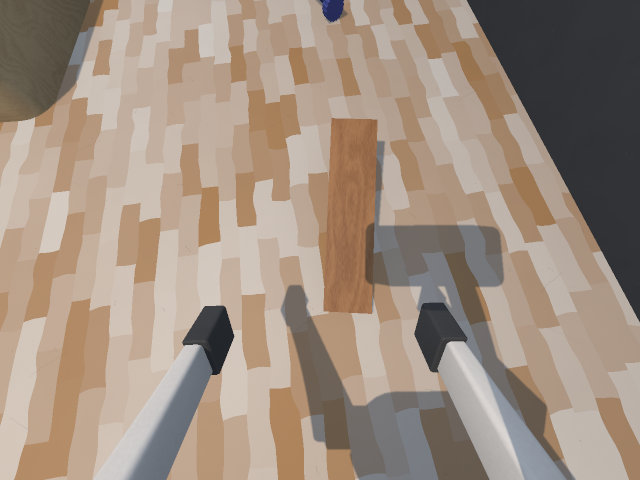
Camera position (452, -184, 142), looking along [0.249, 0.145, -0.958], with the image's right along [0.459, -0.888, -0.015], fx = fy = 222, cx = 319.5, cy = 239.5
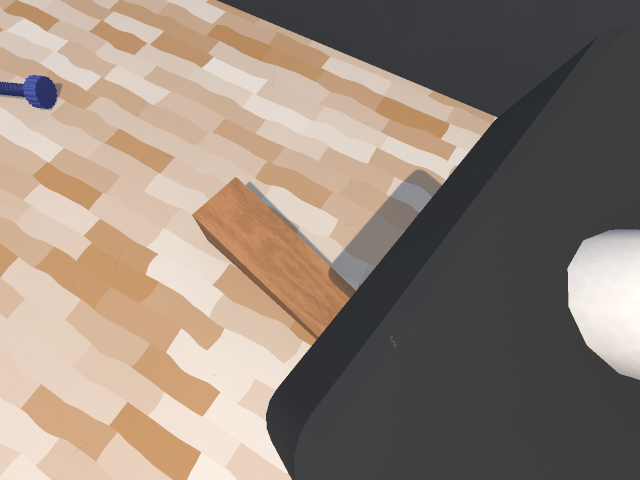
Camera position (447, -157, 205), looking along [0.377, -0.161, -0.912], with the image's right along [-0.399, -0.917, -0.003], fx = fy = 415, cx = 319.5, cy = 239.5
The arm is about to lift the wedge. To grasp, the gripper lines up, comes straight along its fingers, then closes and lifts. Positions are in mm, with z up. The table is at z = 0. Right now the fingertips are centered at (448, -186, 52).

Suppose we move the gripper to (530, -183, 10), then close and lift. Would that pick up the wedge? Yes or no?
Yes

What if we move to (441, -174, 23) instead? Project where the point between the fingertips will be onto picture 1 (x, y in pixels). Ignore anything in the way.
(295, 318)

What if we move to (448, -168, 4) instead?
(297, 301)

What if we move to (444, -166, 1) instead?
(290, 305)

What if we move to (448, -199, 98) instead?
(387, 370)

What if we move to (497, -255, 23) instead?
(486, 292)

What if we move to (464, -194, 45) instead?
(356, 293)

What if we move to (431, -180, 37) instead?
(292, 349)
